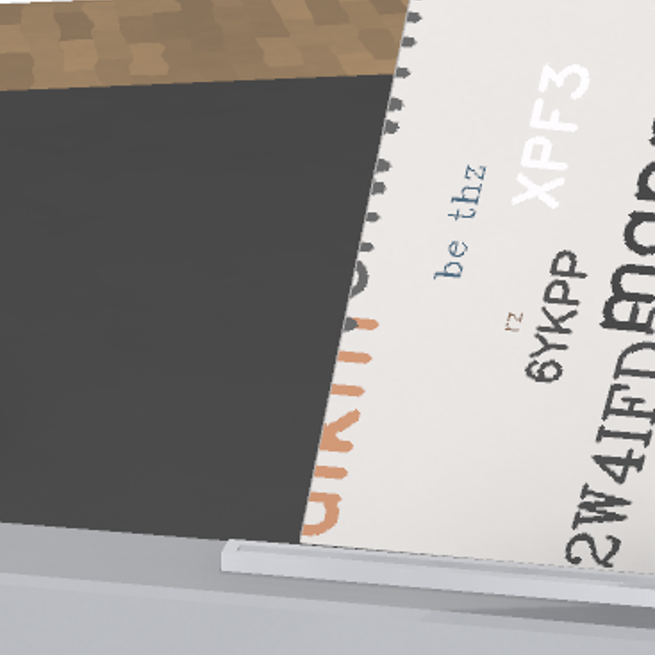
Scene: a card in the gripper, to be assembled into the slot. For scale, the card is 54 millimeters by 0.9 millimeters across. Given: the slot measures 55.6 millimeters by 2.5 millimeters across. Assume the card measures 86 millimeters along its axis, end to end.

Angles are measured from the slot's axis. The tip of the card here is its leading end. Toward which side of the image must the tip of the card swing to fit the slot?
Right
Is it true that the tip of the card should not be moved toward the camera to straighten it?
No
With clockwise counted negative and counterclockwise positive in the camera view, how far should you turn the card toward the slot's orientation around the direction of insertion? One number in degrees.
-16°
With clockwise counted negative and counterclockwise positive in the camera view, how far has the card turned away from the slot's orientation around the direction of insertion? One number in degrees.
+16°
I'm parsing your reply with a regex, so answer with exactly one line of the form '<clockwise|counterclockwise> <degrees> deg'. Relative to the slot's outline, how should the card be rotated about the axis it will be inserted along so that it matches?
clockwise 16 deg
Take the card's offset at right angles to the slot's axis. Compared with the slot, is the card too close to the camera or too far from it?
Too close
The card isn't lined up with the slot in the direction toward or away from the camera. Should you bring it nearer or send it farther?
Farther
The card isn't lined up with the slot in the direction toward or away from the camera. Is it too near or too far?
Too near
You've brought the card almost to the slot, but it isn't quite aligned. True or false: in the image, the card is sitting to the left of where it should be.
False
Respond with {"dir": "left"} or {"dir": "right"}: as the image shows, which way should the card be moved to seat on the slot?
{"dir": "left"}
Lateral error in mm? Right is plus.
7 mm
